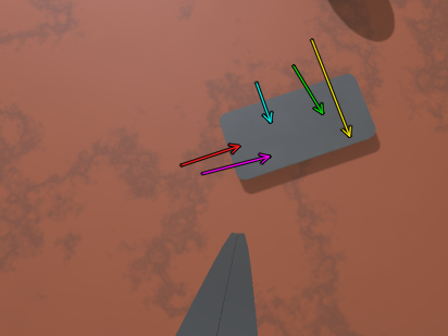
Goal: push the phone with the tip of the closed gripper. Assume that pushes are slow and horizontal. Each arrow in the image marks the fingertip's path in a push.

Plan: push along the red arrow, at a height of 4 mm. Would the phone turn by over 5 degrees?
No
